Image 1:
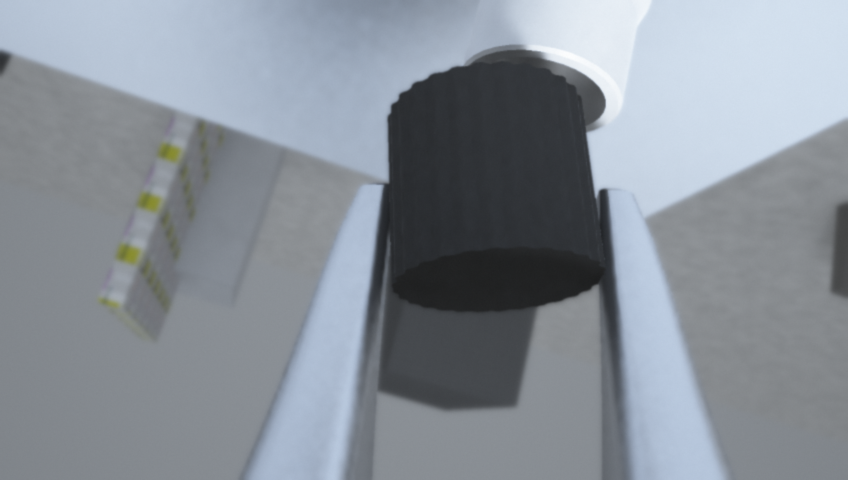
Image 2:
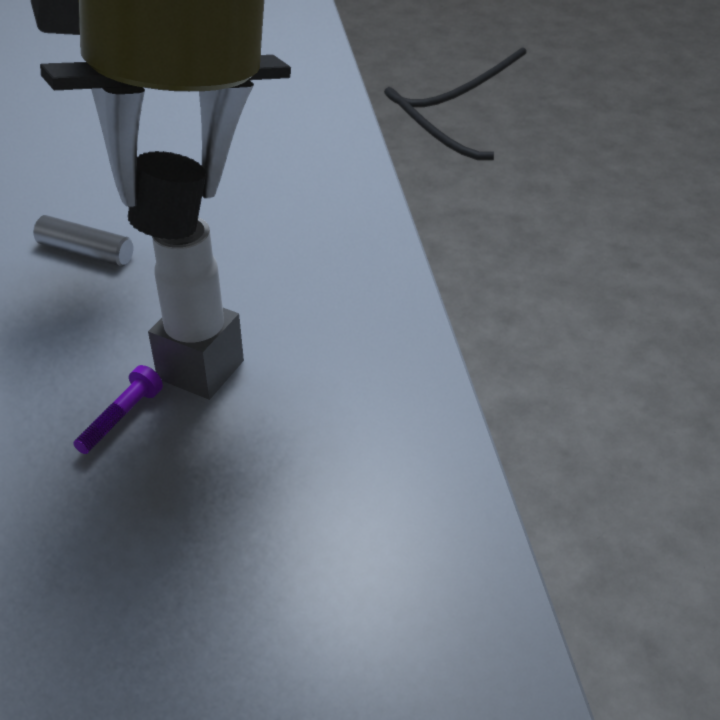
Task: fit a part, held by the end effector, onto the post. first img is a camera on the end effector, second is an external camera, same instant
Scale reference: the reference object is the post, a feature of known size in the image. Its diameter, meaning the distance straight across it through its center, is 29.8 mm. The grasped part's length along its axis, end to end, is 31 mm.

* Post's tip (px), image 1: (538, 96)
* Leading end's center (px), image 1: (484, 118)
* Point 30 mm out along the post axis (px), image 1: (502, 249)
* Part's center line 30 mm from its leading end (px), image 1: (497, 278)
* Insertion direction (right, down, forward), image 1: [0.25, -0.92, 0.31]
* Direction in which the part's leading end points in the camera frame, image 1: [-0.04, -0.93, 0.37]
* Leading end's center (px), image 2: (162, 222)
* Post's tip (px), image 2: (180, 230)
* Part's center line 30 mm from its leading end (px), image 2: (170, 168)
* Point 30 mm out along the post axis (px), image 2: (173, 181)
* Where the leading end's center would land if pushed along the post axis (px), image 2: (164, 233)
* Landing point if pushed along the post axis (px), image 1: (492, 84)
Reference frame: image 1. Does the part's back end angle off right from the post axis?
Yes
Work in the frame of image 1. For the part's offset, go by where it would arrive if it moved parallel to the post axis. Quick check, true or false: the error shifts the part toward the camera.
True
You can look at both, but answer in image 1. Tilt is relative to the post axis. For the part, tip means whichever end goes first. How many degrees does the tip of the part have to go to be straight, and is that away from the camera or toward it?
3.3°, toward the camera
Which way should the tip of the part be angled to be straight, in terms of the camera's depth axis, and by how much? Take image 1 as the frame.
Toward the camera, 3.3°
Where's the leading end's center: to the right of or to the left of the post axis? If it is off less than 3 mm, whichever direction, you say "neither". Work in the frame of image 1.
Left
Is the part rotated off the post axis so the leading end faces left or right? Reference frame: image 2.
Left
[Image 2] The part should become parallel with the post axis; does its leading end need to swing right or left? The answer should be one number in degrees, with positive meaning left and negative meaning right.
-15.7
